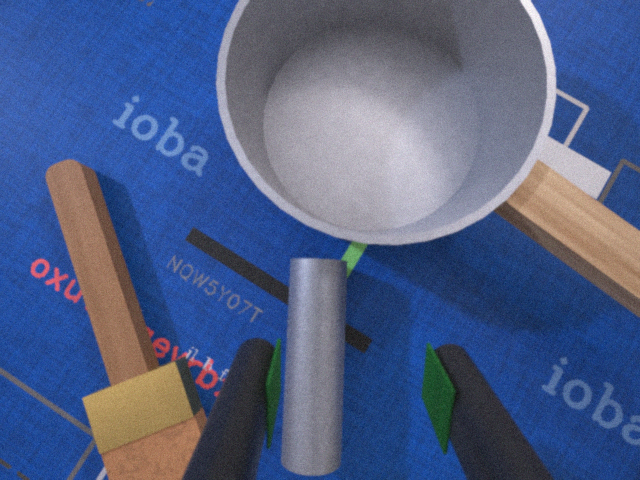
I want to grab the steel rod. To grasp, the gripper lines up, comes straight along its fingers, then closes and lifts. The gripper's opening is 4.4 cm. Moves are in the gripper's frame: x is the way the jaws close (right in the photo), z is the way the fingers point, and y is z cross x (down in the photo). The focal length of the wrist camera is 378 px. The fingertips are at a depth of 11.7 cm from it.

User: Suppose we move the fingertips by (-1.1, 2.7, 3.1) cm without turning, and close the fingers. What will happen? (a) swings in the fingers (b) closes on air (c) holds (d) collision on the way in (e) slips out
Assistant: b

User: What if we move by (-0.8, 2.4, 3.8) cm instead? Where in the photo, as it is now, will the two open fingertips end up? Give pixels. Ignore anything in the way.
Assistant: (273, 363) and (377, 367)

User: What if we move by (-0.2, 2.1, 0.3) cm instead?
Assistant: (276, 417) and (410, 421)

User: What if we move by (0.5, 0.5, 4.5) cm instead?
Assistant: (304, 316) and (407, 319)

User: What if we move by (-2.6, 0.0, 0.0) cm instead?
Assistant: (198, 363) and (340, 367)

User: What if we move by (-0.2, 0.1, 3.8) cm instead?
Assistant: (286, 315) and (394, 319)

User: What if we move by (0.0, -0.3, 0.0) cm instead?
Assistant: (280, 355) and (424, 360)

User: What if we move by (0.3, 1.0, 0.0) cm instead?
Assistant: (290, 393) and (430, 398)
